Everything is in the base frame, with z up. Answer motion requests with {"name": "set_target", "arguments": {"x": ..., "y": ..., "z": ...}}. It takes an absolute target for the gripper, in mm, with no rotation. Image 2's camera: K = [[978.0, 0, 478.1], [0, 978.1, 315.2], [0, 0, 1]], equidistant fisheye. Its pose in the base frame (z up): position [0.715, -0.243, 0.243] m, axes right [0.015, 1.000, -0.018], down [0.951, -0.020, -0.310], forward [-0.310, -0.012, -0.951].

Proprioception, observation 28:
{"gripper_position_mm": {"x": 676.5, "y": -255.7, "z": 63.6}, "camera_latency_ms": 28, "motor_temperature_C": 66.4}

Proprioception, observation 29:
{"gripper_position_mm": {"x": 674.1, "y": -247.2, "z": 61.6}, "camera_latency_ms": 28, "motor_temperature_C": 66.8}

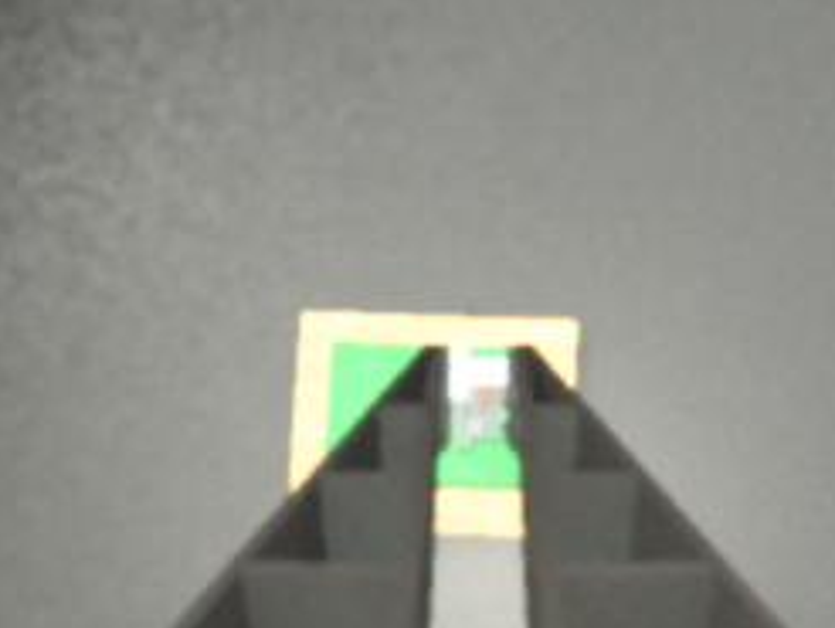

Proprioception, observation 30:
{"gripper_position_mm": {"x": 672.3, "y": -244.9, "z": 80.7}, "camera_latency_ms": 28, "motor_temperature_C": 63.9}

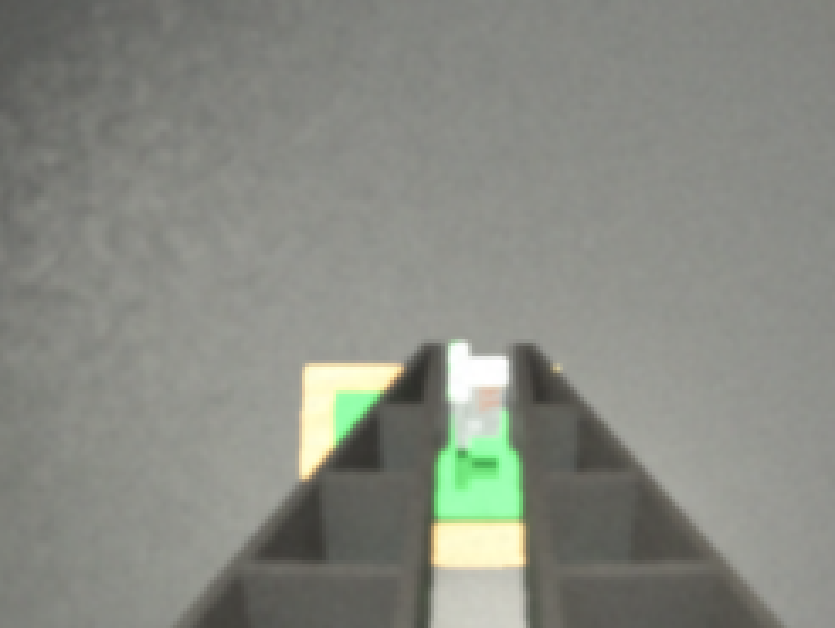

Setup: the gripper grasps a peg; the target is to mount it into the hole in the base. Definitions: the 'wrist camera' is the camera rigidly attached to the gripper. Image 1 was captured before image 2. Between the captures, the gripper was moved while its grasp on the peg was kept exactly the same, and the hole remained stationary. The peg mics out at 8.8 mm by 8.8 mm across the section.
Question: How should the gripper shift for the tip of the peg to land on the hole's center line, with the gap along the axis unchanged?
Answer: {"name": "set_target", "arguments": {"x": 676.3, "y": -245.9, "z": 80.7}}

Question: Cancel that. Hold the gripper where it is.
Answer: {"name": "set_target", "arguments": {"x": 672.3, "y": -244.9, "z": 80.7}}

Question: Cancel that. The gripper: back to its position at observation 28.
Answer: {"name": "set_target", "arguments": {"x": 676.5, "y": -255.7, "z": 63.6}}
